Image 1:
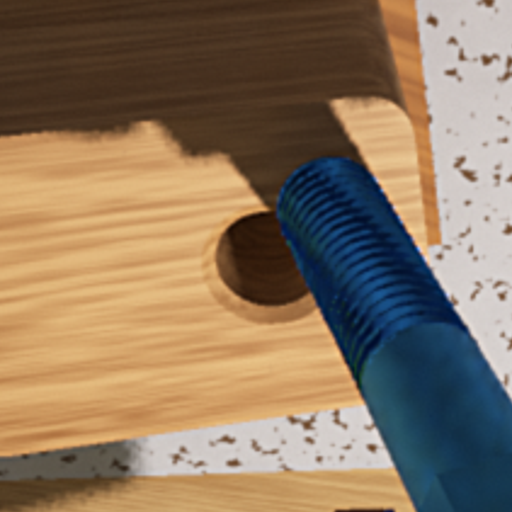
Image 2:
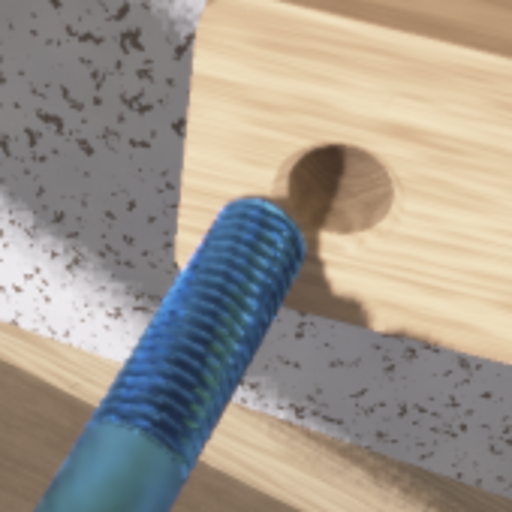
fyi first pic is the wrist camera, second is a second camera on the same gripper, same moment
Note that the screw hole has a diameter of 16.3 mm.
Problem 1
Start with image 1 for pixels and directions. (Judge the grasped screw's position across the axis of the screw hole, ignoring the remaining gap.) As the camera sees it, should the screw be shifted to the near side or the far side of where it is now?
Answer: the far side
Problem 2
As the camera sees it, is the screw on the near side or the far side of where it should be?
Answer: the near side
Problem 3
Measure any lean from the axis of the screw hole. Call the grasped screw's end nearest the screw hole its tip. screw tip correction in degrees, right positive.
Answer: 10
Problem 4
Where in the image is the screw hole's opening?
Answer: (270, 266)
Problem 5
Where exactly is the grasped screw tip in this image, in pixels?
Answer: (328, 204)
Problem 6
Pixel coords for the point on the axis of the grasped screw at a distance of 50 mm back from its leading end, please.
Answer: (428, 388)
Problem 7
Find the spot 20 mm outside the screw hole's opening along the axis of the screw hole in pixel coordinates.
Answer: (274, 336)
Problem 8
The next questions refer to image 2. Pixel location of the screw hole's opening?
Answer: (337, 200)
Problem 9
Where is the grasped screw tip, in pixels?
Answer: (261, 239)
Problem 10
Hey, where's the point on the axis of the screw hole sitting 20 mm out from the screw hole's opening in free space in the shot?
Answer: (314, 297)
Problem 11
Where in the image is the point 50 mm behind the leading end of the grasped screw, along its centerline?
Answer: (125, 473)
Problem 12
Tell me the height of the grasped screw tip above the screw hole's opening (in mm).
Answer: 1.4 mm
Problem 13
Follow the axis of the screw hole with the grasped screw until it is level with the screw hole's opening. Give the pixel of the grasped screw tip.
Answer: (262, 232)
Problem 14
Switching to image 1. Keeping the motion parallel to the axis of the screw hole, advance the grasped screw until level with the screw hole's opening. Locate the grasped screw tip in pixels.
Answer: (328, 200)
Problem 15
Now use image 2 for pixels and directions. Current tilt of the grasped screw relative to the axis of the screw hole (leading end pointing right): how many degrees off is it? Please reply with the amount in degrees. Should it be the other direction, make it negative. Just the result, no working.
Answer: 10
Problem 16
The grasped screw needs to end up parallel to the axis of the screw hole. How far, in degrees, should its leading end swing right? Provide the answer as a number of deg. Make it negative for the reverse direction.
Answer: -10
